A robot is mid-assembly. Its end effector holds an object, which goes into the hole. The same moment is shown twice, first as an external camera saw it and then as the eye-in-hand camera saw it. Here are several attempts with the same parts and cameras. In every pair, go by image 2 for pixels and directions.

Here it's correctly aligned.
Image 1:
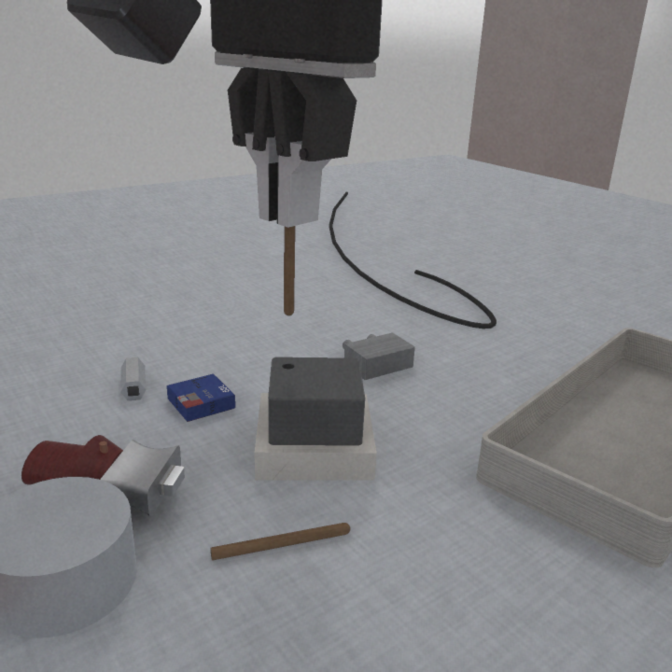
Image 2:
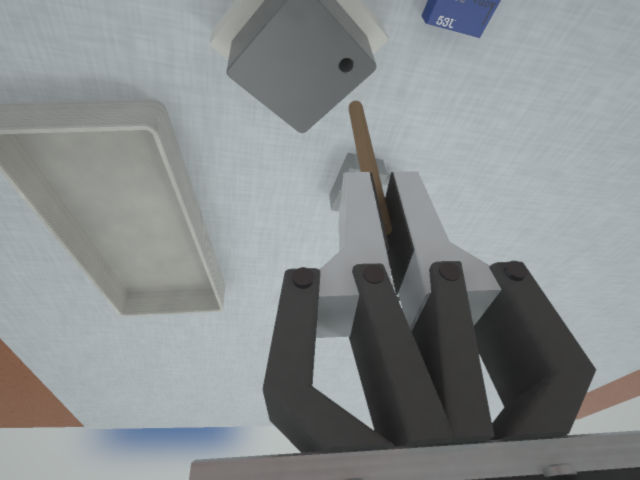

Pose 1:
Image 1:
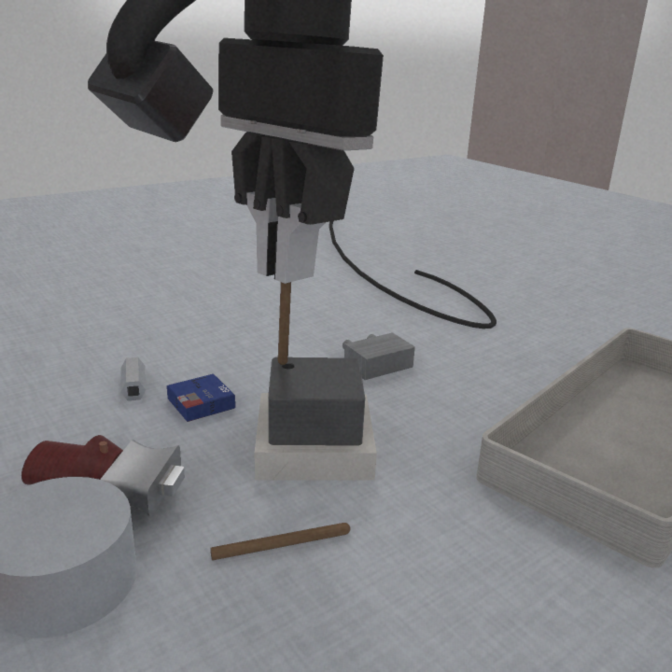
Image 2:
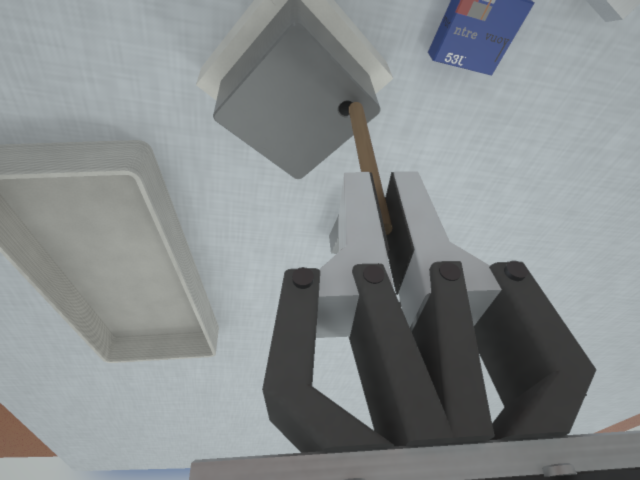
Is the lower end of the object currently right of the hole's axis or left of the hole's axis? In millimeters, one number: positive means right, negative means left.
3

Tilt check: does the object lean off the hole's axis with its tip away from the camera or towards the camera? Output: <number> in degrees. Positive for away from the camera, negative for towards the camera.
-2

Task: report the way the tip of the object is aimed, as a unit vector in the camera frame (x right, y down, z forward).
[-0.06, -0.77, 0.64]

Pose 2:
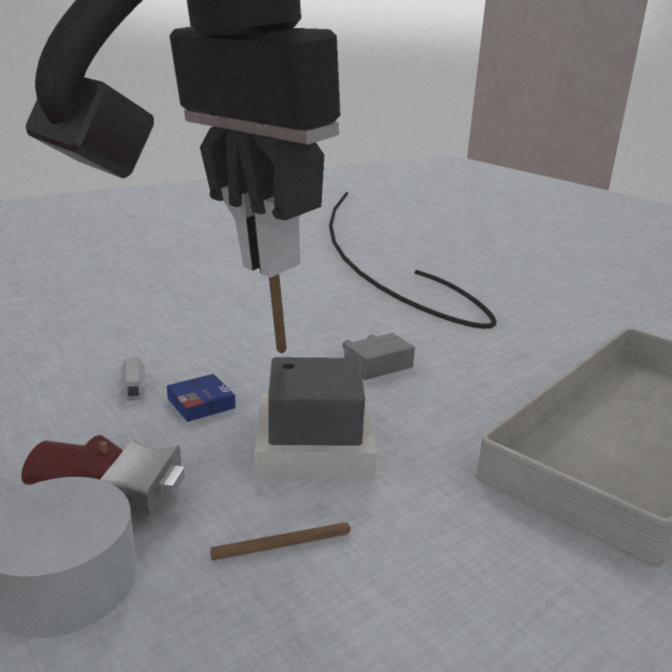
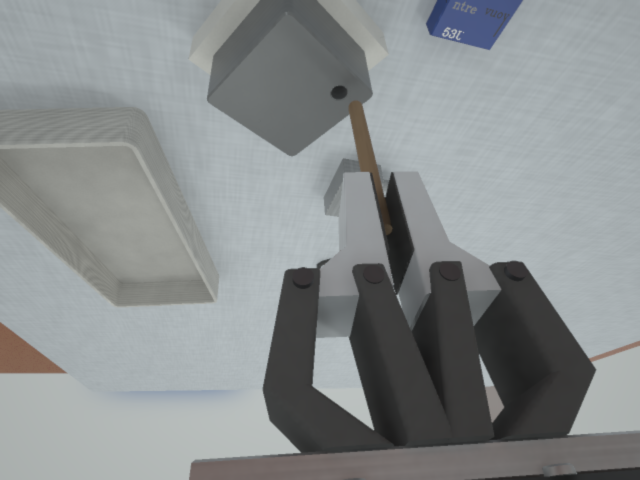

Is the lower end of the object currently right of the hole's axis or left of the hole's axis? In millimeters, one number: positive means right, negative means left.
5

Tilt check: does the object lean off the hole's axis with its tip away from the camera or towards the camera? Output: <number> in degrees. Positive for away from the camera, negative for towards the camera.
7

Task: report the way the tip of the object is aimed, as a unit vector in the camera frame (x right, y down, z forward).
[-0.07, -0.78, 0.63]

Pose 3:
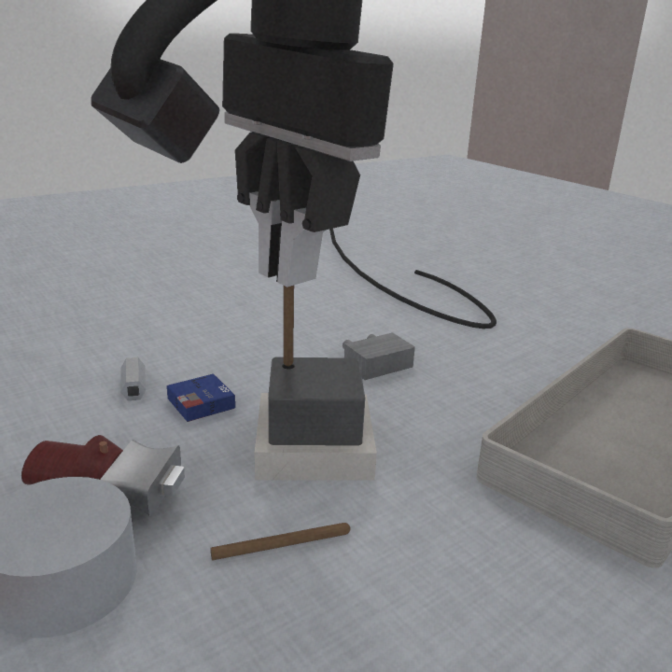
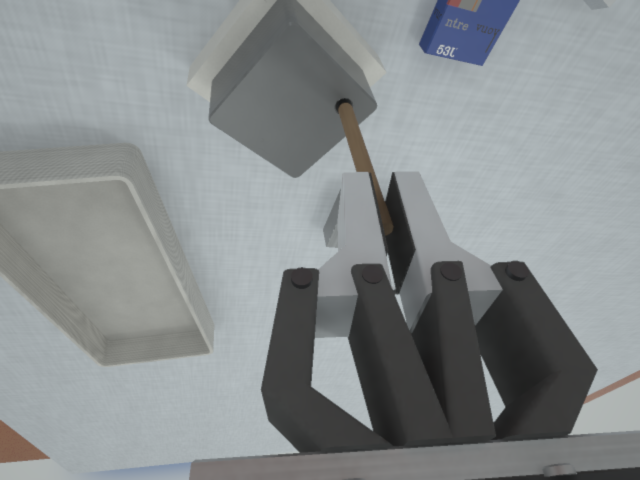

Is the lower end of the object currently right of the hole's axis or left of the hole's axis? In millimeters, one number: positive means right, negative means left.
0

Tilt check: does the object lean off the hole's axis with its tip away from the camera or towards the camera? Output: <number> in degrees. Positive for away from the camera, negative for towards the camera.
0

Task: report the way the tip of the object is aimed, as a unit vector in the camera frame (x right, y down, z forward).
[-0.13, -0.76, 0.64]
